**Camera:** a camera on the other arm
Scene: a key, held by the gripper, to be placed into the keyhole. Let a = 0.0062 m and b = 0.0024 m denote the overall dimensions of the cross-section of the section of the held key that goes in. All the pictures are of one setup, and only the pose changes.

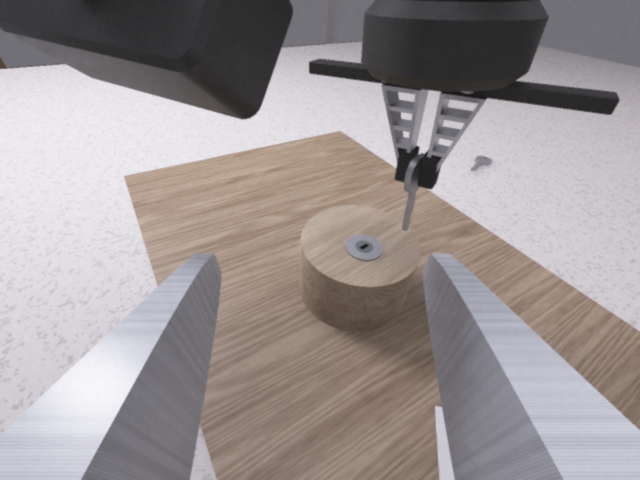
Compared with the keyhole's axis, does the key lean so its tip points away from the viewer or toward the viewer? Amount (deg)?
toward, 2°
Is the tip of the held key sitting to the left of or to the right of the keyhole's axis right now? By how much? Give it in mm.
right, 22.8 mm
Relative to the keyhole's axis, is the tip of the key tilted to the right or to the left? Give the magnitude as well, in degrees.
right, 4°
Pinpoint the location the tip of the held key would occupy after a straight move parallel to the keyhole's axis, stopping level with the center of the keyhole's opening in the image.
(398, 250)
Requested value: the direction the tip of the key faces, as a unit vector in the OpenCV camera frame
[0.00, 0.78, 0.63]

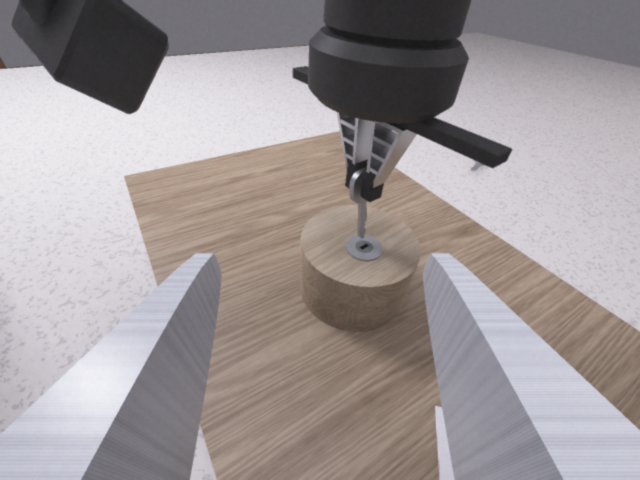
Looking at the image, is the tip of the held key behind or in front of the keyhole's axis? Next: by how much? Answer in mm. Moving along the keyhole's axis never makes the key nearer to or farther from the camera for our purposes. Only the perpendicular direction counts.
behind, 4.6 mm
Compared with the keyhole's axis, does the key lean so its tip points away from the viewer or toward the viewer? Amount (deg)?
toward, 3°
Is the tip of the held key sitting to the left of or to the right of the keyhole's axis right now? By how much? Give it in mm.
left, 2.9 mm
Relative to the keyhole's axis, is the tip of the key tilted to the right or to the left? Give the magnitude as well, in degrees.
right, 7°
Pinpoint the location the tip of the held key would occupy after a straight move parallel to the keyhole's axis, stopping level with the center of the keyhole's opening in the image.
(360, 241)
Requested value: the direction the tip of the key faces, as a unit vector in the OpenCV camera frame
[0.04, 0.80, 0.60]

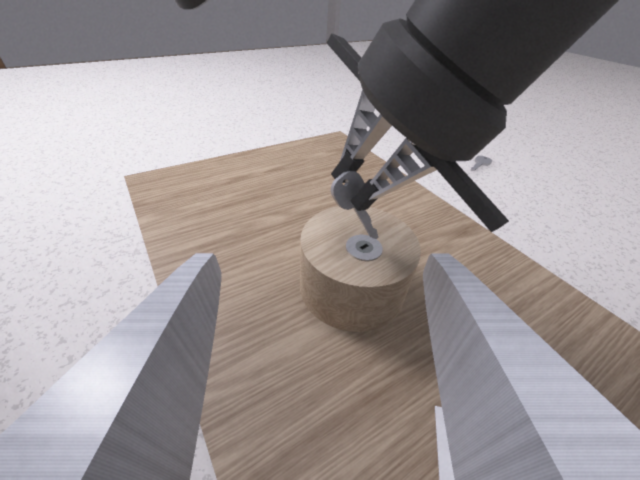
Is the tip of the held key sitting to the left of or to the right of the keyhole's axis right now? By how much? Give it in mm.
right, 6.6 mm
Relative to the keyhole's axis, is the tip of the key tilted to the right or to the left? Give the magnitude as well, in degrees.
right, 34°
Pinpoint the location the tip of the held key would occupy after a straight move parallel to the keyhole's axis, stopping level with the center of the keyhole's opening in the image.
(374, 248)
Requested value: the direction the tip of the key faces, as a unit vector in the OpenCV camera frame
[0.50, 0.71, 0.49]

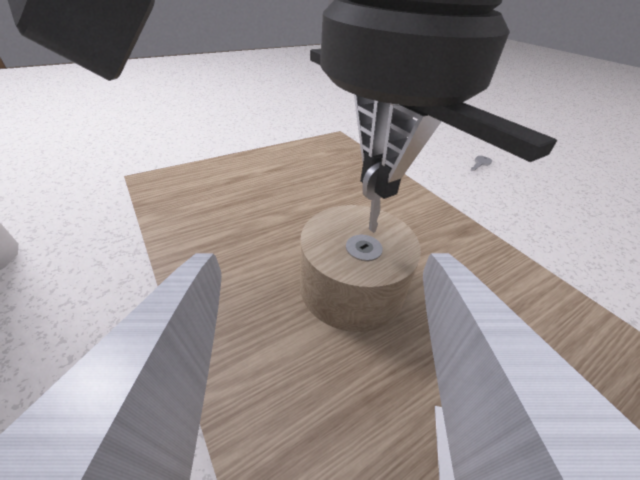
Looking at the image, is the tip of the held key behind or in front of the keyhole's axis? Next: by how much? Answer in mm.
in front, 1.8 mm
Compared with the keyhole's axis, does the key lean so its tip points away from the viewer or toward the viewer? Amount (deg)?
away, 6°
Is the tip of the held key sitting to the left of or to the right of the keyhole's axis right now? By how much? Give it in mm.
right, 3.6 mm
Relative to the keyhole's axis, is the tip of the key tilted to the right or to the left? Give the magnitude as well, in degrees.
right, 4°
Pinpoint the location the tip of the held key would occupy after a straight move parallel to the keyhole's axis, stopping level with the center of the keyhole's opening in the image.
(369, 249)
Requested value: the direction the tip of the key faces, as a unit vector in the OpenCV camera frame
[0.04, 0.69, 0.73]

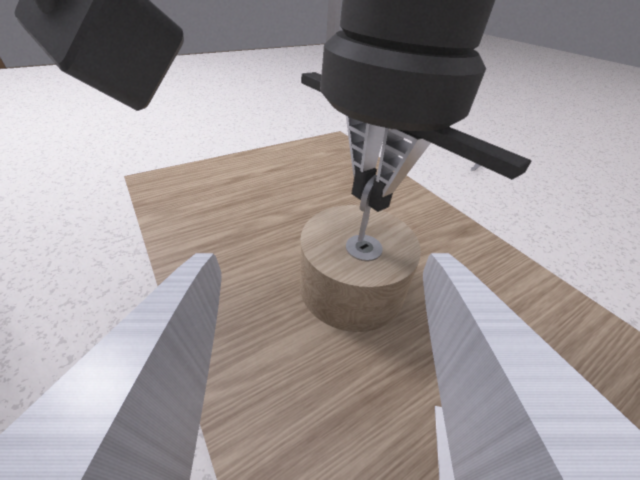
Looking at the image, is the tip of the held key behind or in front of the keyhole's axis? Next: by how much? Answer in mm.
behind, 2.3 mm
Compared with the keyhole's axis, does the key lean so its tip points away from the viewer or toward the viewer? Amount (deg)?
away, 2°
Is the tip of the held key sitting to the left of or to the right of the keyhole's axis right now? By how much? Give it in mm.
left, 3.0 mm
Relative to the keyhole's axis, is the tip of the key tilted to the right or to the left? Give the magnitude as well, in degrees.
left, 1°
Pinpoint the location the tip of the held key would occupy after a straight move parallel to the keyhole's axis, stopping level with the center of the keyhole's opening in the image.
(360, 243)
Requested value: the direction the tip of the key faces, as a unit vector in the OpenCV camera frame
[-0.07, 0.72, 0.69]

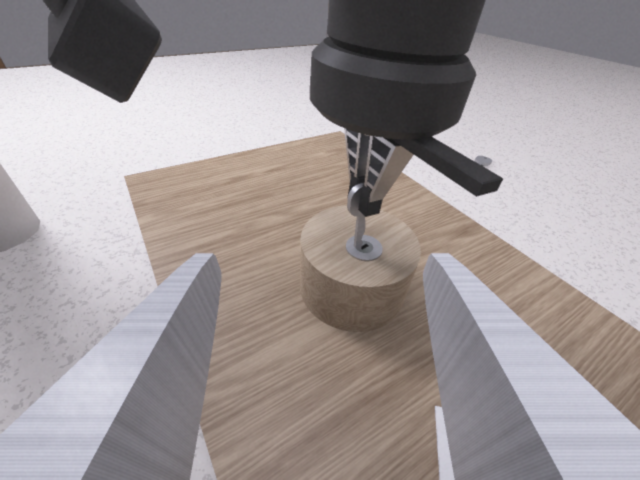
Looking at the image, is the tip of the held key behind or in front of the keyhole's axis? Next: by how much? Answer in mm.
in front, 3.7 mm
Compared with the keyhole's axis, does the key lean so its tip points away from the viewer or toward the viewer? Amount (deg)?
toward, 1°
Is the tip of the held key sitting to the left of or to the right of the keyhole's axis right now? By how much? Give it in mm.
left, 3.7 mm
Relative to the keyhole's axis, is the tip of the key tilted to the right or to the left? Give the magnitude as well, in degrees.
right, 3°
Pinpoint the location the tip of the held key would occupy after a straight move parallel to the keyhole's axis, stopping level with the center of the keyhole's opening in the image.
(358, 249)
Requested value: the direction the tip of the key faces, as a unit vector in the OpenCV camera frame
[-0.01, 0.76, 0.65]

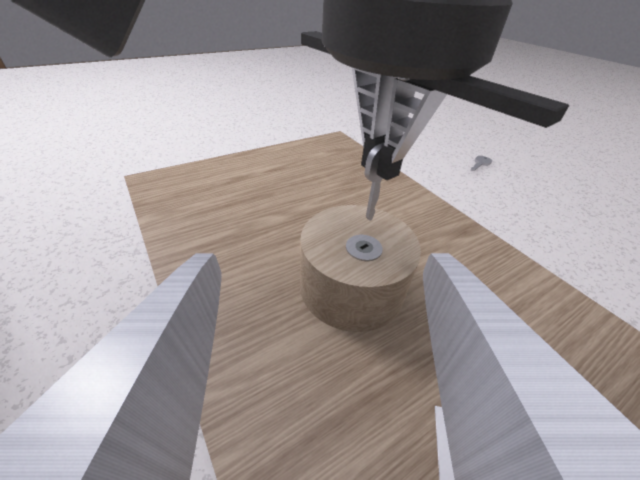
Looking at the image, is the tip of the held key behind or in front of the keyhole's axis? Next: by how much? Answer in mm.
0.0 mm
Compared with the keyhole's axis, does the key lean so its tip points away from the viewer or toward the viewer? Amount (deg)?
0°
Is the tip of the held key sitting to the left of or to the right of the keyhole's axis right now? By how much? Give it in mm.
0.0 mm
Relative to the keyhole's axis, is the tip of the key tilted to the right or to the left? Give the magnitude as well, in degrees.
0°
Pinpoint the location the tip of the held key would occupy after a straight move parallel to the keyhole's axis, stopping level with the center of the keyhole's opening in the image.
(364, 246)
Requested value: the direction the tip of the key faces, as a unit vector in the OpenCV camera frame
[-0.06, 0.74, 0.67]

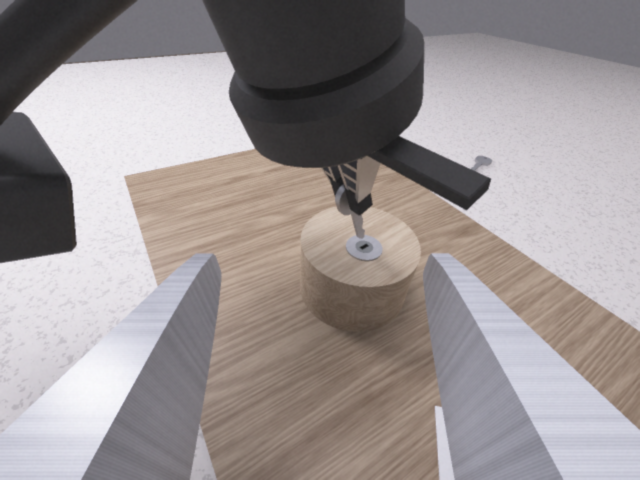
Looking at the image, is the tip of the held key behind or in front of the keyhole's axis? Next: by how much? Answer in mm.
in front, 4.3 mm
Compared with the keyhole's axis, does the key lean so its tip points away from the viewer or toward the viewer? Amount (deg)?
away, 17°
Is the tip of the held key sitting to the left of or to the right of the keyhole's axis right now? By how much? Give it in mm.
left, 2.7 mm
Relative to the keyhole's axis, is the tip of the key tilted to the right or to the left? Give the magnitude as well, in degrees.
right, 13°
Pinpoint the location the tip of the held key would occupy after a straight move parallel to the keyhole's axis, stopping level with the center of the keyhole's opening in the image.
(359, 250)
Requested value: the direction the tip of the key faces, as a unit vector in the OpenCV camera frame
[0.23, 0.56, 0.80]
